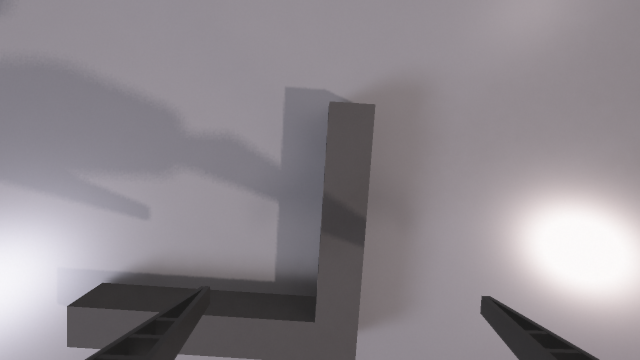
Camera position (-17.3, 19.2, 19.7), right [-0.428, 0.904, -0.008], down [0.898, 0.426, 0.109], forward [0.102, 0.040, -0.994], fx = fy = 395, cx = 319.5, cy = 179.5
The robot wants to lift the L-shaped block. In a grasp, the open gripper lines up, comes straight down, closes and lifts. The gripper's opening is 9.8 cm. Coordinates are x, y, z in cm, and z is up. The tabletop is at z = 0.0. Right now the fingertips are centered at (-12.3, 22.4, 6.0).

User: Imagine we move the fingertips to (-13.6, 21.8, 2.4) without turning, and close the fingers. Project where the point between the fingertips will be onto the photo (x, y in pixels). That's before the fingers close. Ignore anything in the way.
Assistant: (340, 235)

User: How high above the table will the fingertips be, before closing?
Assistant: 2.4 cm

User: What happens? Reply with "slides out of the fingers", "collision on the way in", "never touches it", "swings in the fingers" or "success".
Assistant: success

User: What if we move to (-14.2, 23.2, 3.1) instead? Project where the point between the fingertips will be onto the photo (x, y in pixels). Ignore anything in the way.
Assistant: (377, 241)

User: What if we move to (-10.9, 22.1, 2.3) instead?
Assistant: (320, 290)

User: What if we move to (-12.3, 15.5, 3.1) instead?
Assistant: (196, 204)

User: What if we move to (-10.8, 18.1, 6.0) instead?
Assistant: (218, 285)

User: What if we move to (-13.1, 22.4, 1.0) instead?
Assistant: (346, 243)

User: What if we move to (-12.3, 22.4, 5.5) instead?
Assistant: (344, 294)

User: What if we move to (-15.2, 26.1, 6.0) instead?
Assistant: (472, 271)
